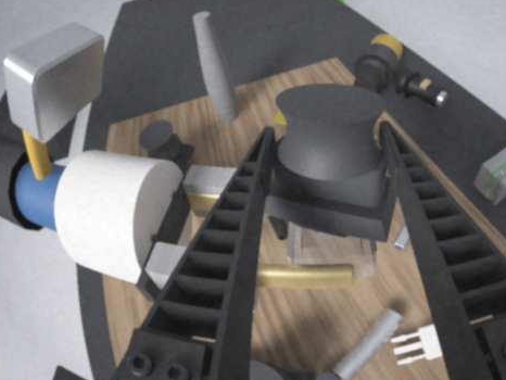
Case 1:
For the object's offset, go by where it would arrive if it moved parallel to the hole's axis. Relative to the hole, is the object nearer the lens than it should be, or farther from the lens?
Nearer

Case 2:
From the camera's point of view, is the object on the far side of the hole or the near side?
The near side

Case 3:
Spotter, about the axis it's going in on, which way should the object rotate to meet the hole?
Counterclockwise

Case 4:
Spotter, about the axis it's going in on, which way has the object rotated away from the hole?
Clockwise

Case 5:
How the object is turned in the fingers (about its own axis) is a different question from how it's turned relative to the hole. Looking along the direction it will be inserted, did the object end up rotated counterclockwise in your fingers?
No

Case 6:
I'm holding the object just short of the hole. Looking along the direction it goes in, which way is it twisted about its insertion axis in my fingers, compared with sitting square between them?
Clockwise

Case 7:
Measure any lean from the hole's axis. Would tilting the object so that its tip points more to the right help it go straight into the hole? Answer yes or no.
yes

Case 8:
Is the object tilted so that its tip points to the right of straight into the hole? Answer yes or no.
no

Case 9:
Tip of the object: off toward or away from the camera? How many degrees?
Toward, 6.7°

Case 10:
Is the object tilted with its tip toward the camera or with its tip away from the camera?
It's tilted 6.7° with its tip toward the camera.
